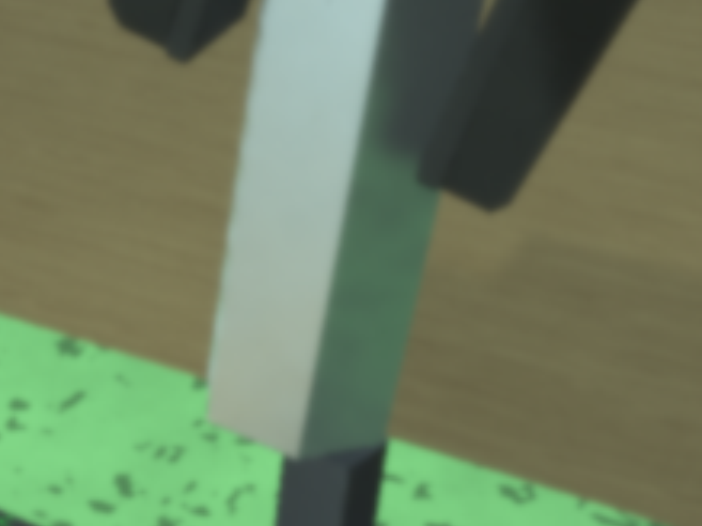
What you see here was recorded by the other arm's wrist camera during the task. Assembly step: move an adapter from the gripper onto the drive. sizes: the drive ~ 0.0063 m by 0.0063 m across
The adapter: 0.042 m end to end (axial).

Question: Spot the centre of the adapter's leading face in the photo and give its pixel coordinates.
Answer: (293, 408)
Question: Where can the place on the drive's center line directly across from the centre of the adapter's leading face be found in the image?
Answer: (340, 411)
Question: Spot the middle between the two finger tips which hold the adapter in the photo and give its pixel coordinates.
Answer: (324, 98)
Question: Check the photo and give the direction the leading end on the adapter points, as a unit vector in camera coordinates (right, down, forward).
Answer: [-0.14, 0.79, 0.59]
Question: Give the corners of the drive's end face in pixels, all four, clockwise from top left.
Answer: (281, 440), (324, 412), (391, 439), (350, 468)
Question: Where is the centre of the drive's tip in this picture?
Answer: (336, 440)
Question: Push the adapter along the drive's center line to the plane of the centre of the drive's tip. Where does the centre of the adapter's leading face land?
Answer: (290, 436)
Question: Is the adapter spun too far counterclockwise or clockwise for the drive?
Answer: Counterclockwise
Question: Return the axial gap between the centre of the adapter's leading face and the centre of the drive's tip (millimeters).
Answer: 2.5 mm
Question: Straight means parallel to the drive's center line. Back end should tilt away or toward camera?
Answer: away
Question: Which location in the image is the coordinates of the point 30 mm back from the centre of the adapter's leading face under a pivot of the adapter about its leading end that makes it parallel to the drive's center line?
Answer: (340, 7)
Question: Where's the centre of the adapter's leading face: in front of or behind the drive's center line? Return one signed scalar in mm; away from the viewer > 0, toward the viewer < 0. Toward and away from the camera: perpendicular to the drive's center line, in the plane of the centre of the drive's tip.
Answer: -0.4
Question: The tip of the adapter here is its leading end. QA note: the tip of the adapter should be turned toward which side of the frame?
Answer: Right
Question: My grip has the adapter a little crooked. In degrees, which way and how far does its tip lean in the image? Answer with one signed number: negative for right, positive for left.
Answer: 3°
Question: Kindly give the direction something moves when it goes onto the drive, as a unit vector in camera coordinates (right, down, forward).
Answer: [-0.09, 0.83, 0.56]
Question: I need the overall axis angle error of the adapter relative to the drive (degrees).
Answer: 4 degrees
